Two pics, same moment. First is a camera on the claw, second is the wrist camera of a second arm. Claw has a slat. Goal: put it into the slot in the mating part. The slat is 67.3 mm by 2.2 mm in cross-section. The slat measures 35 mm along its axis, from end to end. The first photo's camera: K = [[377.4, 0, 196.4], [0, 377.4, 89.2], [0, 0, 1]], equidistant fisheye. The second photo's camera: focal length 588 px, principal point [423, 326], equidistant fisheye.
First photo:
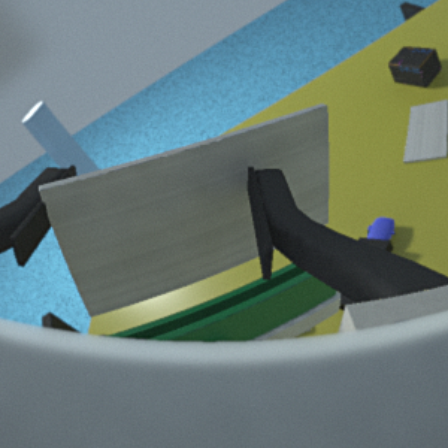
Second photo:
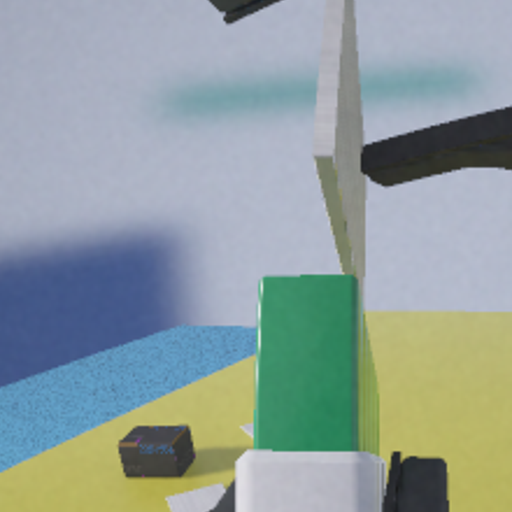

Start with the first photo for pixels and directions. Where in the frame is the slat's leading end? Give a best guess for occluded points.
[219, 270]

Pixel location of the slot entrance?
[223, 305]

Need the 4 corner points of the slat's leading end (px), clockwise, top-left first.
[91, 311], [321, 221], [326, 224], [92, 317]

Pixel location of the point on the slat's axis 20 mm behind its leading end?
[209, 205]

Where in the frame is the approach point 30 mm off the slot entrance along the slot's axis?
[209, 218]

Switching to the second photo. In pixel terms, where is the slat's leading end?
[346, 265]

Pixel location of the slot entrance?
[342, 353]

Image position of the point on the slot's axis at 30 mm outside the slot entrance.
[346, 170]

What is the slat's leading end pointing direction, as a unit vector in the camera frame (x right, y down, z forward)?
[0.02, 0.97, -0.23]

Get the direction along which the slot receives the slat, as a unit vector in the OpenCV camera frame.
[0.02, 0.97, -0.23]

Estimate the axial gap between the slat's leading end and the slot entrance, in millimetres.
13.7 mm

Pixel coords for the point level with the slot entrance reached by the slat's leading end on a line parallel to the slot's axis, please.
[346, 353]

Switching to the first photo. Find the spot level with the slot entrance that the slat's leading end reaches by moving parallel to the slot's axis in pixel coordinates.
[225, 306]

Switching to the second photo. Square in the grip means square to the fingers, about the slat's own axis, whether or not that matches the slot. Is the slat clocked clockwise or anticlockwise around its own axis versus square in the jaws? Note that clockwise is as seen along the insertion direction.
anticlockwise

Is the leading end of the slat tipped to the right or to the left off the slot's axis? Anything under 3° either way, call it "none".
none

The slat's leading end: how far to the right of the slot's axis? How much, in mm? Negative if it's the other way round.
0.5

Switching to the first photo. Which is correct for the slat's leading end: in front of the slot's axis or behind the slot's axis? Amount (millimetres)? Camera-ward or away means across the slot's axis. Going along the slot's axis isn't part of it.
in front, 0.3 mm
